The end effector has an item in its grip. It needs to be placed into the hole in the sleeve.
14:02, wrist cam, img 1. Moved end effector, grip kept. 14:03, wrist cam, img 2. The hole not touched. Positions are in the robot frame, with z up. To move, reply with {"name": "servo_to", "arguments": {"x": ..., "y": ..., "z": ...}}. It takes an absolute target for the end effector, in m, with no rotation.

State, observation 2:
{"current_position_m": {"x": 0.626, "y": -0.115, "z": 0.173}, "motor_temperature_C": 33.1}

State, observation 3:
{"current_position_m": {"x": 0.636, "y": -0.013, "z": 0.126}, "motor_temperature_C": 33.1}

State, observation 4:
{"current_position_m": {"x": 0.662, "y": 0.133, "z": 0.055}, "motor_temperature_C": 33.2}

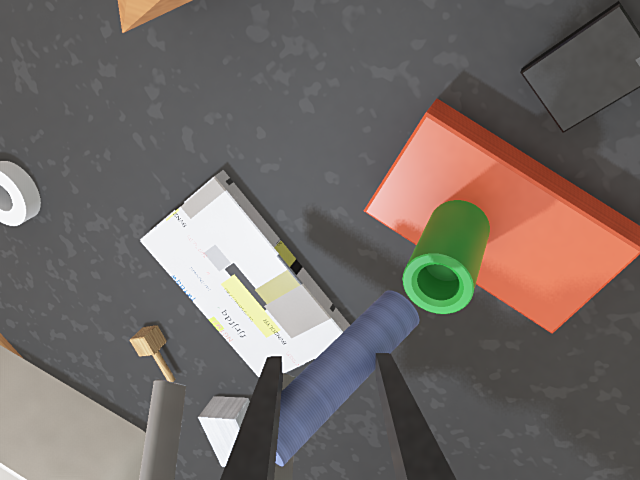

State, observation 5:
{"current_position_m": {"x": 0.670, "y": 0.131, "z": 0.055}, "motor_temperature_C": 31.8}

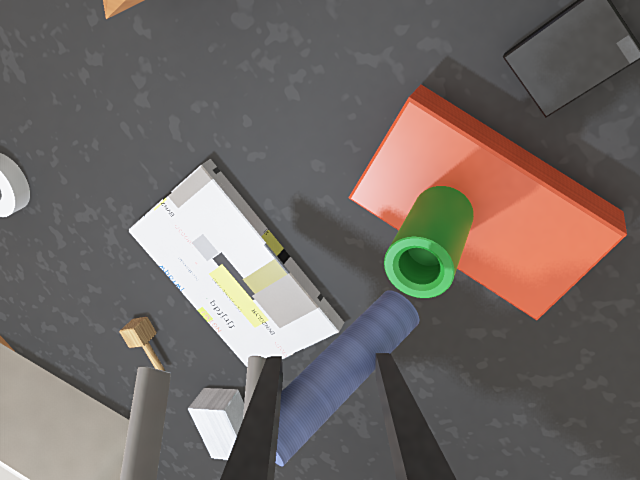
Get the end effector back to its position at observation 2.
{"name": "servo_to", "arguments": {"x": 0.626, "y": -0.115, "z": 0.173}}
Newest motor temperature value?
31.8 C
